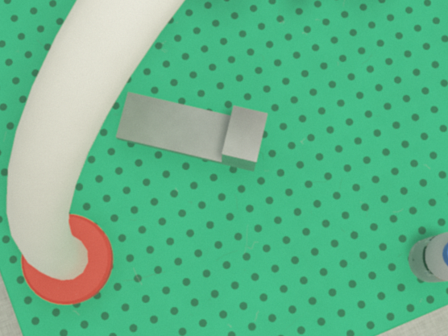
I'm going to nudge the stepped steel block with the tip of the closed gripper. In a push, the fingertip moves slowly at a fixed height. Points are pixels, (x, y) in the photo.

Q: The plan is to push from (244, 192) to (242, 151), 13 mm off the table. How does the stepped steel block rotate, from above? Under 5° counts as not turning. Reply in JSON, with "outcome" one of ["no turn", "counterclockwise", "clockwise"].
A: {"outcome": "counterclockwise"}
